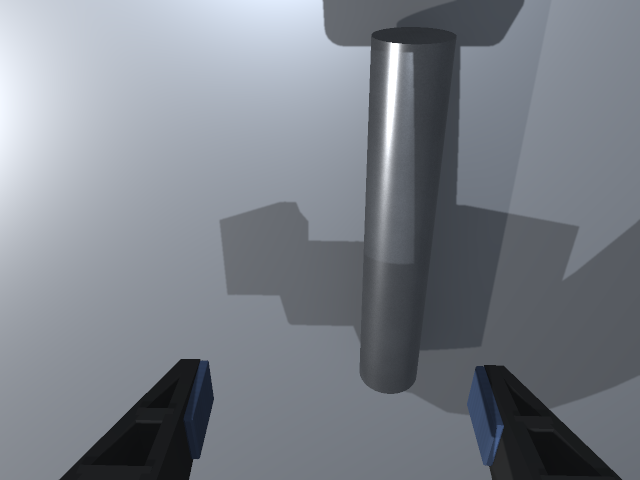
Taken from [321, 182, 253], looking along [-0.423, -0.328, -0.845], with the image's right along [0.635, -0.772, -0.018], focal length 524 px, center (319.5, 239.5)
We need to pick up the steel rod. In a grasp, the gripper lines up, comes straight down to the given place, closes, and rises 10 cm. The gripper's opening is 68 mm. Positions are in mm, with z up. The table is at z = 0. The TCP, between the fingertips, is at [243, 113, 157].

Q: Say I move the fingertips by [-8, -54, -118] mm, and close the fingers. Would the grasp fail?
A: Yes

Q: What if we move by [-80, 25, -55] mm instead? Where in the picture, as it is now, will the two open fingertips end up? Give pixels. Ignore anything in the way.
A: [77, 353] and [246, 356]

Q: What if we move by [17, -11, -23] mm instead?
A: [289, 305] and [522, 309]

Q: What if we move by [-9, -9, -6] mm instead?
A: [225, 393] and [463, 398]

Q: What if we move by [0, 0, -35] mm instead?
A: [232, 296] and [446, 300]

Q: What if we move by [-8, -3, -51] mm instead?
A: [234, 286] and [426, 290]

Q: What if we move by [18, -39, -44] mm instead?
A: [361, 307] and [560, 310]

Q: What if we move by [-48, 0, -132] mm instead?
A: [210, 234] and [342, 236]
